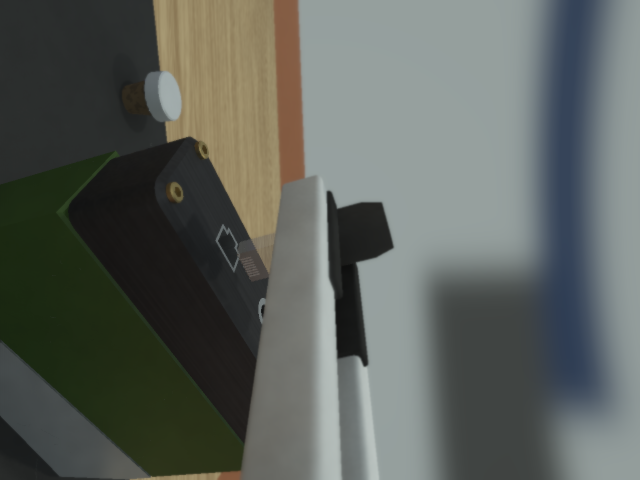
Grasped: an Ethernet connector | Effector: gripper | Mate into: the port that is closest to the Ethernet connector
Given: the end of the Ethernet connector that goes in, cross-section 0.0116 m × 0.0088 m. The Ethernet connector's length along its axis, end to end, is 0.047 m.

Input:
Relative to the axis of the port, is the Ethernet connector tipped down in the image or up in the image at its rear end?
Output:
Up

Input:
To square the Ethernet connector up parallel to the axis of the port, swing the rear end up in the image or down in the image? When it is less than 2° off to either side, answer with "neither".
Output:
Down

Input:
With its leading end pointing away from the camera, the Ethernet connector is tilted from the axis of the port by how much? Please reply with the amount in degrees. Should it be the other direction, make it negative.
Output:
-5.1

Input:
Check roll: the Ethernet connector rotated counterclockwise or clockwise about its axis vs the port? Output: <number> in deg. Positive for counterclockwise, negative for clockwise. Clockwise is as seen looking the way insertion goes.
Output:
-1.6

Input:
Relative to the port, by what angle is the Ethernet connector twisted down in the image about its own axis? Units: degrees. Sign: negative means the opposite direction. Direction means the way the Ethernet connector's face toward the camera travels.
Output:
-1.6

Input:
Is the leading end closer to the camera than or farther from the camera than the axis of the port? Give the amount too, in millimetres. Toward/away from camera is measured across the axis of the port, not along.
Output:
Closer, 7 mm

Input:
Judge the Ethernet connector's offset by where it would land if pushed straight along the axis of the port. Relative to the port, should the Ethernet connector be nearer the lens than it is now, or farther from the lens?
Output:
Farther
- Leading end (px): [245, 262]
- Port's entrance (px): [228, 248]
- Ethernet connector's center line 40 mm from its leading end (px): [365, 230]
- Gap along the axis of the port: 8 mm
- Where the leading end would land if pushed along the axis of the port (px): [221, 266]
